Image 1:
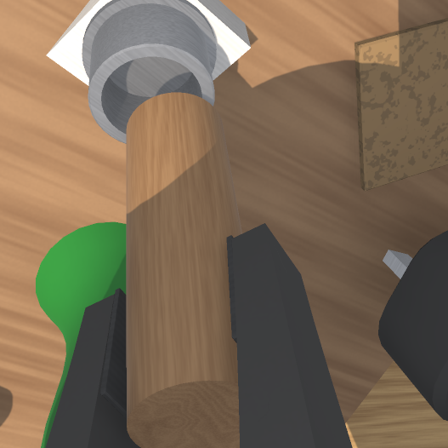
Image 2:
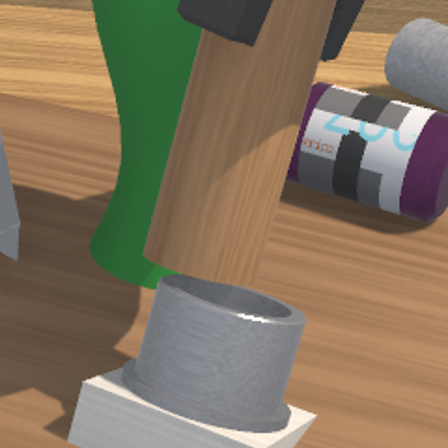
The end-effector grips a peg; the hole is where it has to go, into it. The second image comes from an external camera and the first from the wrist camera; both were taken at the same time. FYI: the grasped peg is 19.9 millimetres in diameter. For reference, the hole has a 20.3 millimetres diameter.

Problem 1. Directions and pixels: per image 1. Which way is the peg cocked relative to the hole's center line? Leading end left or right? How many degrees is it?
0 degrees
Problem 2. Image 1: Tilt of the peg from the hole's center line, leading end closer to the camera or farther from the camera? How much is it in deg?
0 degrees
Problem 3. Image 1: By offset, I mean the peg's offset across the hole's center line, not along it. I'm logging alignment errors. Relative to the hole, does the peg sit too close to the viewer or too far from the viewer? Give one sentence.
It sits too far from the viewer.
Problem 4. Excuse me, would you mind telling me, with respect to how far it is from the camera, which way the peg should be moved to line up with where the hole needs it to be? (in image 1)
Nearer the camera
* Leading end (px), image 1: (174, 132)
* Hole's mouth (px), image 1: (152, 100)
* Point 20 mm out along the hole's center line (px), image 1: (155, 164)
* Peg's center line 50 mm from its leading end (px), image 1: (193, 338)
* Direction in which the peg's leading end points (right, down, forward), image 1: [-0.08, -0.63, 0.77]
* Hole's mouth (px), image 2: (232, 297)
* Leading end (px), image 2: (198, 267)
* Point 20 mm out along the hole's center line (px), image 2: (264, 184)
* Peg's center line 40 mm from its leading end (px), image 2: (261, 39)
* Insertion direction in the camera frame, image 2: [-0.22, 0.95, 0.23]
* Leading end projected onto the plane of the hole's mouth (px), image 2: (194, 282)
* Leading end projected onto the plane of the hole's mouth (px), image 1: (174, 124)
